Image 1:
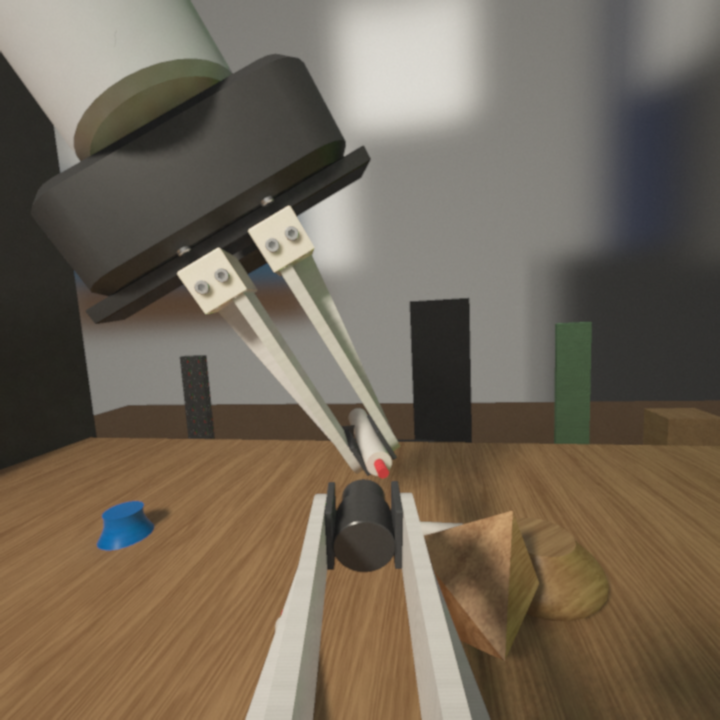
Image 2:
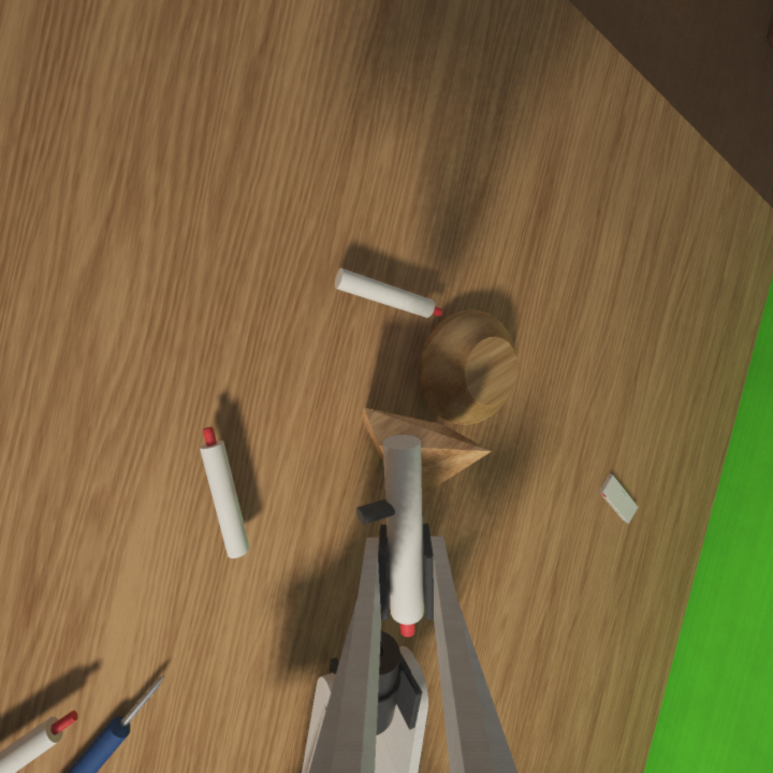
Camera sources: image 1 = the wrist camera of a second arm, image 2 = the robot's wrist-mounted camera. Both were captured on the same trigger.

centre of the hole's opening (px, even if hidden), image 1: x=363, y=498
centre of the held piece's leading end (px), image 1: x=383, y=473
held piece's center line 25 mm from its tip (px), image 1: x=371, y=446
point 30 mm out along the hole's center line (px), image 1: x=362, y=455
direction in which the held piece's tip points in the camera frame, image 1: [0.16, 0.18, -0.97]
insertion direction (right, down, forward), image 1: [0.00, 0.27, -0.96]
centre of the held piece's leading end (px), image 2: x=407, y=631
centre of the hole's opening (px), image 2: x=376, y=651
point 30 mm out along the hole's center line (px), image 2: x=389, y=574
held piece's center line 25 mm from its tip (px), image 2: x=405, y=565
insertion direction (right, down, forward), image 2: [-0.14, 0.96, 0.25]
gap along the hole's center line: 9 mm
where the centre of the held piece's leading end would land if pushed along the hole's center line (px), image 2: x=403, y=654
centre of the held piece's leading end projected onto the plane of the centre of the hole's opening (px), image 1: x=385, y=487
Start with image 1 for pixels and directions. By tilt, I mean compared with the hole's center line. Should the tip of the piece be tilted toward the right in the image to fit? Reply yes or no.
no
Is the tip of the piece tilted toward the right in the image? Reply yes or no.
yes
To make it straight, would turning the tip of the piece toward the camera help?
No
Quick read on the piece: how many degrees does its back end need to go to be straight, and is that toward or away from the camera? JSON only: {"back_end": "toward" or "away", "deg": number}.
{"back_end": "toward", "deg": 4}
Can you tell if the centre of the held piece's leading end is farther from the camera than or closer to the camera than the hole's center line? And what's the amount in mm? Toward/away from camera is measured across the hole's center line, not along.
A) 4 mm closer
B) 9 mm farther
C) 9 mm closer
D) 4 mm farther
A
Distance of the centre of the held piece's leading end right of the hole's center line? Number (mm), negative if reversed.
+8
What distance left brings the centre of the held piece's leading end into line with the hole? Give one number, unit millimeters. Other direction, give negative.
+8
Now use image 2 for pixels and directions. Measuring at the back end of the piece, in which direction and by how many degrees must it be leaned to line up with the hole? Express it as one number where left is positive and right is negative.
-10°
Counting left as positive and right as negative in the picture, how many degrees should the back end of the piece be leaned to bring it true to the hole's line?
-10°
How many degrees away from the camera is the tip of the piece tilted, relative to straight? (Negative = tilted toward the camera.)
2°
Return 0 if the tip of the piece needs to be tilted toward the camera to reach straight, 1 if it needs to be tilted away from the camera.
0
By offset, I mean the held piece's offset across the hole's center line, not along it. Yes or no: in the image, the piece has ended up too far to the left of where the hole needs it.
No
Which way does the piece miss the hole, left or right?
right
